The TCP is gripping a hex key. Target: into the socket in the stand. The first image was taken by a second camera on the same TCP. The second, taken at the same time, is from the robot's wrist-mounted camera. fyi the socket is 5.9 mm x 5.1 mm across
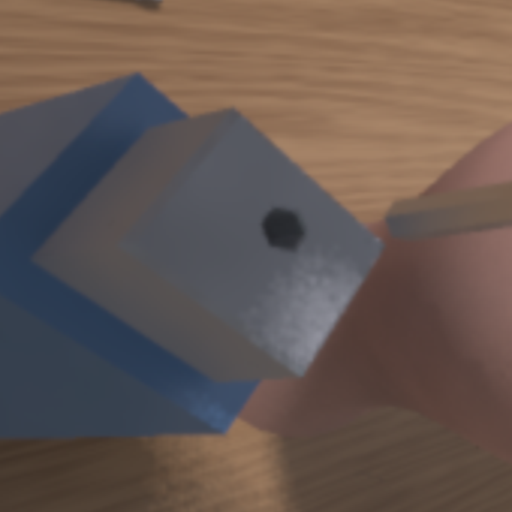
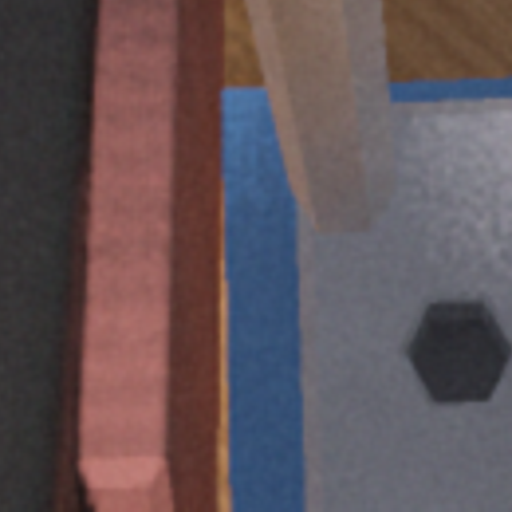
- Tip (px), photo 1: (400, 221)
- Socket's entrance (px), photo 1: (284, 228)
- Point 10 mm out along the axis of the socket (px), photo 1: (336, 220)
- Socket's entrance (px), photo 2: (459, 350)
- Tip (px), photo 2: (343, 185)
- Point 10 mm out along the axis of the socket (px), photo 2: (459, 320)
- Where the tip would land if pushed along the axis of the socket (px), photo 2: (349, 224)
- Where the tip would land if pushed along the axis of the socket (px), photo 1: (346, 229)
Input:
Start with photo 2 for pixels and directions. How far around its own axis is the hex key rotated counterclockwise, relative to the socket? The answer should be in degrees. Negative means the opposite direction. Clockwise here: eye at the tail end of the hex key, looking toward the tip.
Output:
0
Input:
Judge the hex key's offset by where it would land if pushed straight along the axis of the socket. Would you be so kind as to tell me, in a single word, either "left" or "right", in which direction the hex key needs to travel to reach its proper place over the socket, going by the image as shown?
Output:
right
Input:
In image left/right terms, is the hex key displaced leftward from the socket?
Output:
Yes
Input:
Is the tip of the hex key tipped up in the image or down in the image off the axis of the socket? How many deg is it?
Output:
0°
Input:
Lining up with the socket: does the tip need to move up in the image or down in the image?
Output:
Down
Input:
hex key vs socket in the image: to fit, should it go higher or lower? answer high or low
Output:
low
